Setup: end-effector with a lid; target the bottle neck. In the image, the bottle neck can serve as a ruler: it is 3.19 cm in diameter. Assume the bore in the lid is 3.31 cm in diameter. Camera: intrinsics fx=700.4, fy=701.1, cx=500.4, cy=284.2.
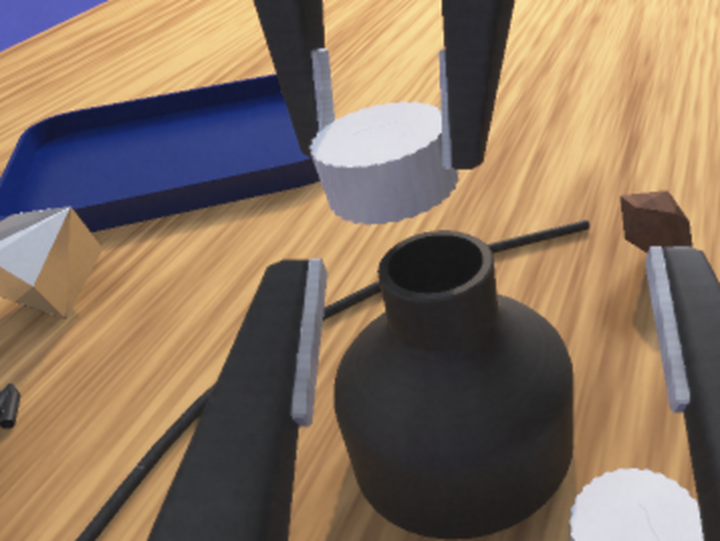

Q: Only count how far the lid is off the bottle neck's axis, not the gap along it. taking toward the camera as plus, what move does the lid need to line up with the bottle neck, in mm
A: +18.6 mm

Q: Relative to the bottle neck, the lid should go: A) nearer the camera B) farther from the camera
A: A

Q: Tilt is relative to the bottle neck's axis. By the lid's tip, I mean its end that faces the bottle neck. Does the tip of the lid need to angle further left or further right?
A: Further left

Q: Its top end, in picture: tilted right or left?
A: left

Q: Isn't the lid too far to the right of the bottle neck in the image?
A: No

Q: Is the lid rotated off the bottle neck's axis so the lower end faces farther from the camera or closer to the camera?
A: closer
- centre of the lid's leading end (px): (394, 187)
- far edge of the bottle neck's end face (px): (429, 231)
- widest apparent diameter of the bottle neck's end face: 112 px
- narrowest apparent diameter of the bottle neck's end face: 67 px
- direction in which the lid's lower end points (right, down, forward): [0.15, 0.78, 0.61]
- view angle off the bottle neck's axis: 53°
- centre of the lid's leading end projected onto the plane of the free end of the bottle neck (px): (402, 229)
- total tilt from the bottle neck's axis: 5°
